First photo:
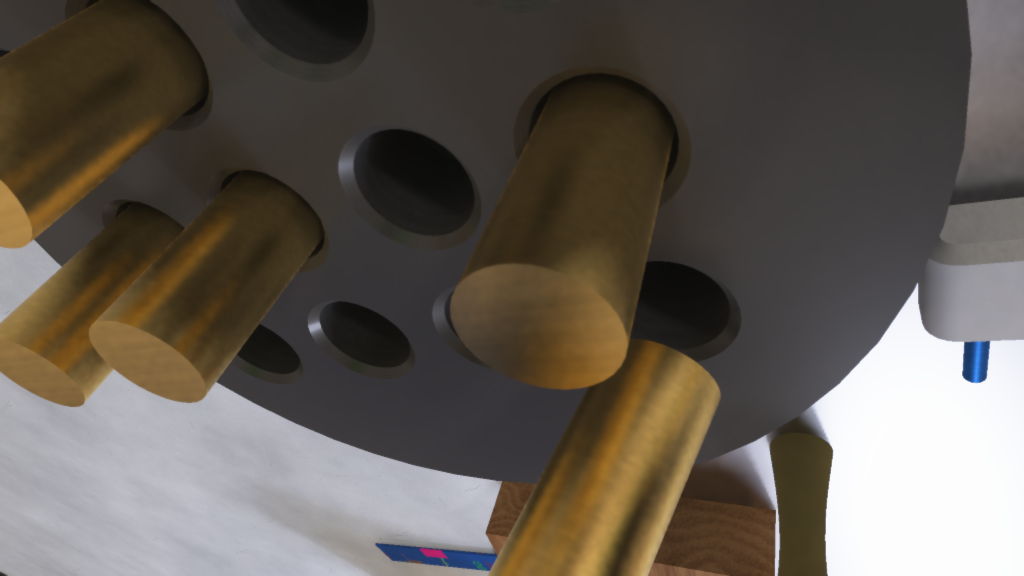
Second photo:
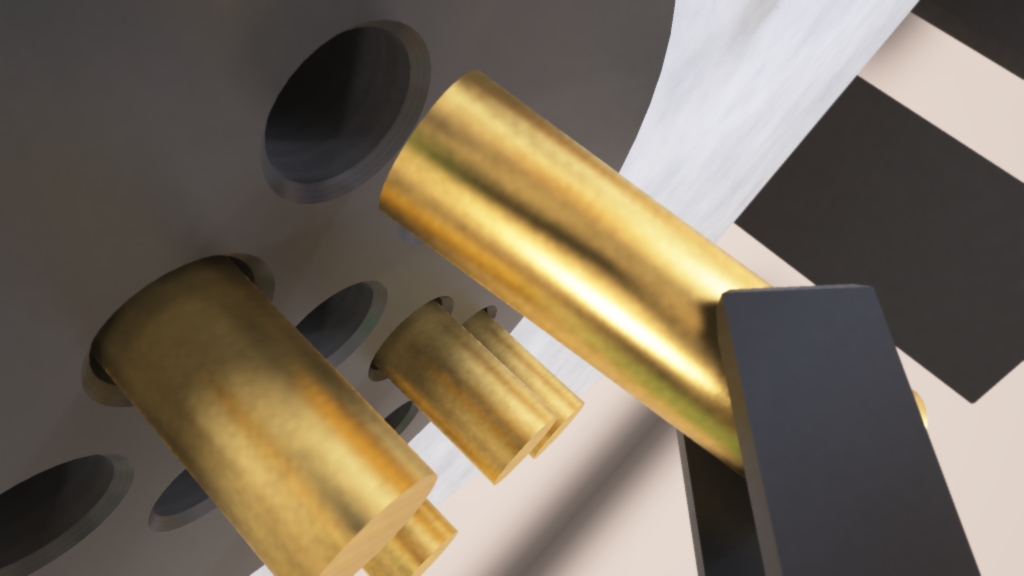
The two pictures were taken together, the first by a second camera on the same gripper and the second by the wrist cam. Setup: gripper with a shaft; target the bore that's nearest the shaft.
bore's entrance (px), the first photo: [663, 315]
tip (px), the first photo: [661, 376]
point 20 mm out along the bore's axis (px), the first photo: [647, 402]
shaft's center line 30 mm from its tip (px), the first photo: [589, 529]
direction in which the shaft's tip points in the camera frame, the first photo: [0.49, -0.73, 0.47]
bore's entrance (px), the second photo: [352, 119]
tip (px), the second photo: [431, 143]
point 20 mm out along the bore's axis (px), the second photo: [460, 213]
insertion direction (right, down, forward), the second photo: [-0.72, -0.64, 0.27]
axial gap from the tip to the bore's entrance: 11.1 mm
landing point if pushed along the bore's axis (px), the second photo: [372, 93]
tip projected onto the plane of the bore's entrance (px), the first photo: [669, 331]
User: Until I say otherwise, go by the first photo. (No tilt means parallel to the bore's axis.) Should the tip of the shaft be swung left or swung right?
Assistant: It should be swung left.
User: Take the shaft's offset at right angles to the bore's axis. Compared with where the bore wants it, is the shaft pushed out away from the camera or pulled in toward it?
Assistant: Pushed out
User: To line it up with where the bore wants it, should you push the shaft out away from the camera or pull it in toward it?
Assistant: Pull in
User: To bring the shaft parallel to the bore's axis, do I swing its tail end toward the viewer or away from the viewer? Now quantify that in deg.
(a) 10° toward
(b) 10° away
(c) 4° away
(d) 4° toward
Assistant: a
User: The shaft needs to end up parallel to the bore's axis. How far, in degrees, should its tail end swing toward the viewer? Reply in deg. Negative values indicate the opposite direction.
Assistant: 10
